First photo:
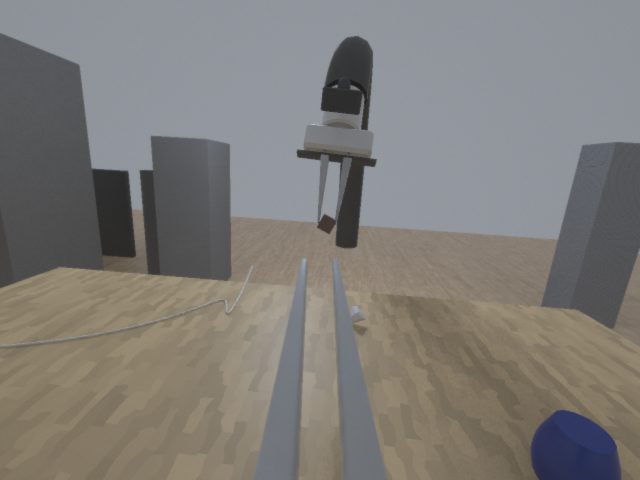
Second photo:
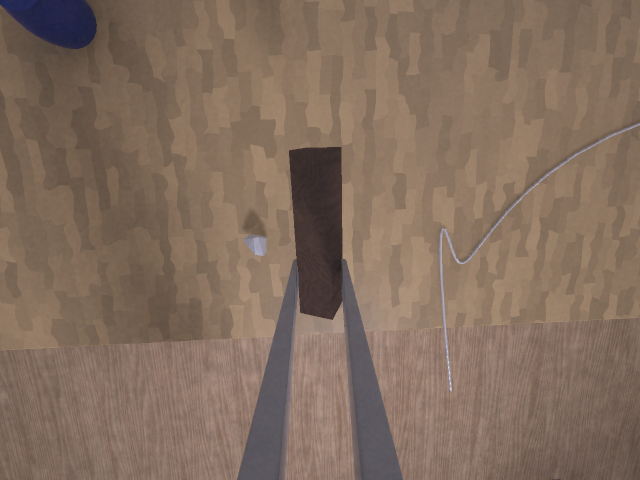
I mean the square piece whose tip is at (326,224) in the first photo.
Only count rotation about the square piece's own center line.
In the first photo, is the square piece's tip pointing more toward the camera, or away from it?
toward

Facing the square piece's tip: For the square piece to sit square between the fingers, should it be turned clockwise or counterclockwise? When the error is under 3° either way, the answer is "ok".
counterclockwise
